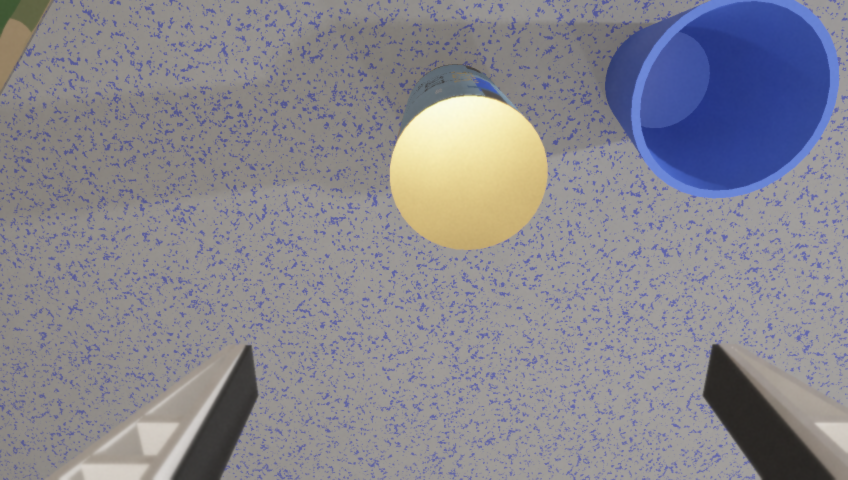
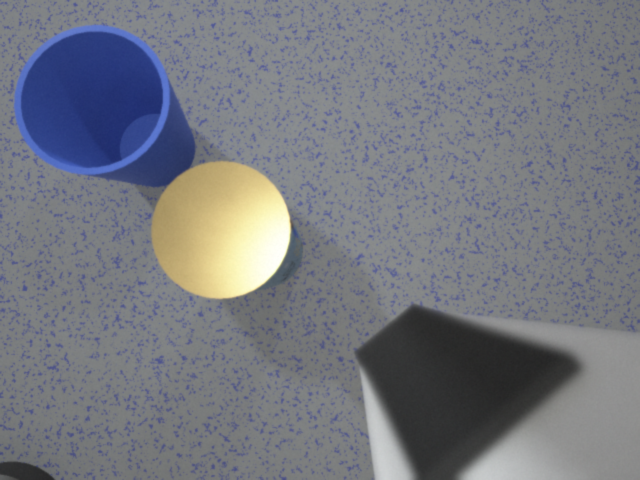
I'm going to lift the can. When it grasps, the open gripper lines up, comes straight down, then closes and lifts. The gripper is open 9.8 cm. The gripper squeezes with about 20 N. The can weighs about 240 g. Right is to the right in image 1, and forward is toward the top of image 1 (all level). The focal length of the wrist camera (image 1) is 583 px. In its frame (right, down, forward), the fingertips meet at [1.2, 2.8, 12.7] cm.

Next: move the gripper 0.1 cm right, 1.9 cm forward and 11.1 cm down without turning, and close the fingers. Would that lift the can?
Yes
